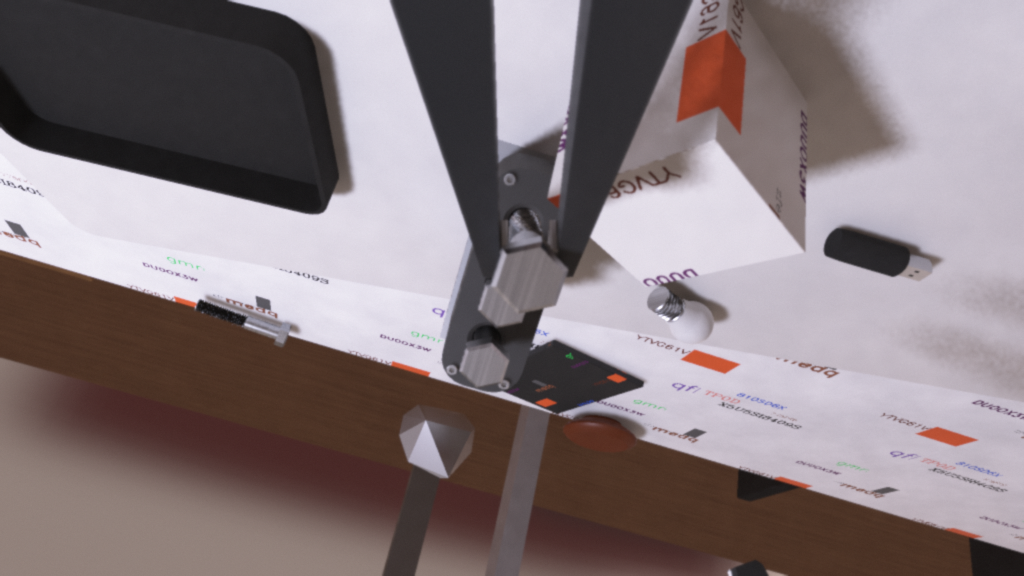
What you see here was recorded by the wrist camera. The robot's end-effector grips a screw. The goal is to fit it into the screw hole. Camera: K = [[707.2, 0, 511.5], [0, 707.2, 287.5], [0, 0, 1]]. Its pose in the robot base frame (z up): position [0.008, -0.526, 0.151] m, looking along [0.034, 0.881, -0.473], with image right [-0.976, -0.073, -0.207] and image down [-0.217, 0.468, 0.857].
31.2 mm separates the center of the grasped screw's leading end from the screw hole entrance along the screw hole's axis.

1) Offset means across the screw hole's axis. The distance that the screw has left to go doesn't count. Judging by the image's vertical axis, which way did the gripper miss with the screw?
Up

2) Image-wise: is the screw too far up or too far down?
Too far up

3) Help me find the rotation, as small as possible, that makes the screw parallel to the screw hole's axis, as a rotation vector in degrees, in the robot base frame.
[-1, 0, 0]

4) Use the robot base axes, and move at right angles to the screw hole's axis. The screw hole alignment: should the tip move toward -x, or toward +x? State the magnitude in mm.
1 mm -x

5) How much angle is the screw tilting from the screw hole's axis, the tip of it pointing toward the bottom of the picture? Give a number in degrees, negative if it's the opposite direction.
1

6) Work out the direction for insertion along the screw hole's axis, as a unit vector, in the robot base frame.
[0.10, 0.70, -0.71]
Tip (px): [524, 223]
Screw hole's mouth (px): [523, 223]
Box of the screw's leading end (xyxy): [509, 208, 539, 238]
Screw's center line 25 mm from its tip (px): [526, 240]
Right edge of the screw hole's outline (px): [538, 223]
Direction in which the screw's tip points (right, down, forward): [0.00, -0.28, 0.96]
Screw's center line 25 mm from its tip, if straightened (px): [526, 242]
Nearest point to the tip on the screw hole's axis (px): [524, 244]
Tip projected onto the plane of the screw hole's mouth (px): [523, 205]
